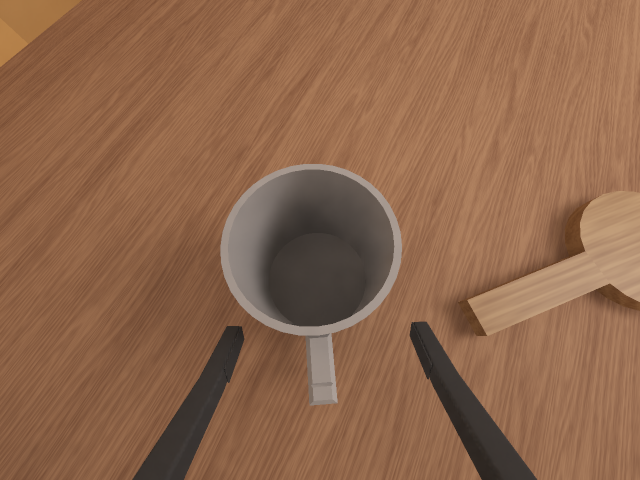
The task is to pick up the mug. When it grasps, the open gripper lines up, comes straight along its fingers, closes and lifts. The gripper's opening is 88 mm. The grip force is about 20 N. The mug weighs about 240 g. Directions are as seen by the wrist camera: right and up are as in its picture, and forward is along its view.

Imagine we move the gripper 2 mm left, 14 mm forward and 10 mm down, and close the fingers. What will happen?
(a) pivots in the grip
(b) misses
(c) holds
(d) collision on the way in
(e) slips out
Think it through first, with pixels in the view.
Open fingertips: [247, 339] and [398, 336]
Their height above the table: 45 mm
Way in: clear.
The fingers overlap it by 41 mm from their tips.
Width at the pads: 12 mm
Once gripped, the pads press on it head-on.
Weight: about 240 g
Center of mass: [316, 276]
The pads can hold that.
Answer: c

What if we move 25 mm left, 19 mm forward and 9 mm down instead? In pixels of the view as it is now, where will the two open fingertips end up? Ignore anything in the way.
[210, 335] and [356, 332]

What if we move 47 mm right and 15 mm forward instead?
[331, 323] and [482, 320]
